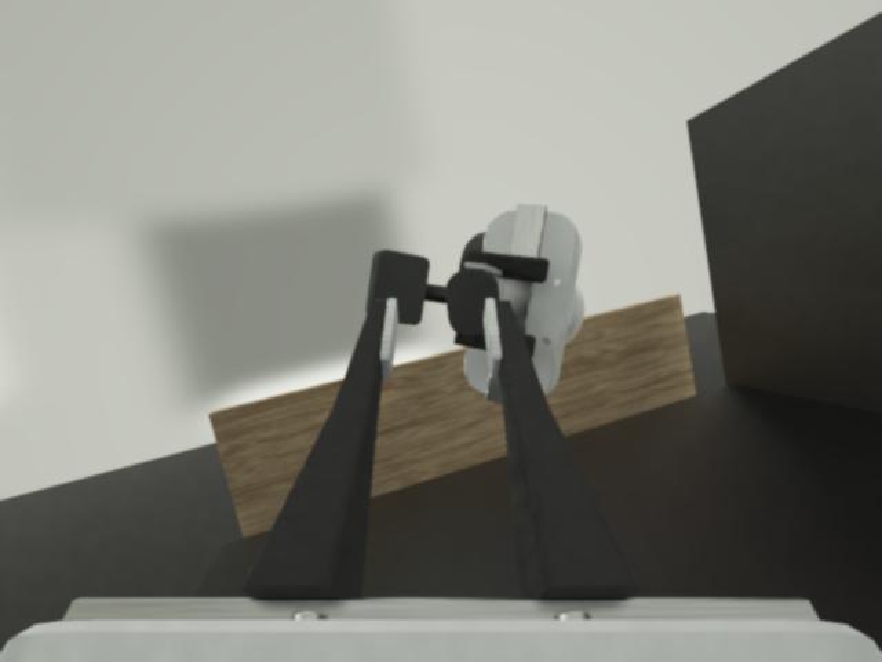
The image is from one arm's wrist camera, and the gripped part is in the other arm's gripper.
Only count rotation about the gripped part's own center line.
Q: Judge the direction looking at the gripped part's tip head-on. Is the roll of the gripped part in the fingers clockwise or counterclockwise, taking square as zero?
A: Counterclockwise

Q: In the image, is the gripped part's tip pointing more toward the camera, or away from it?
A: Toward
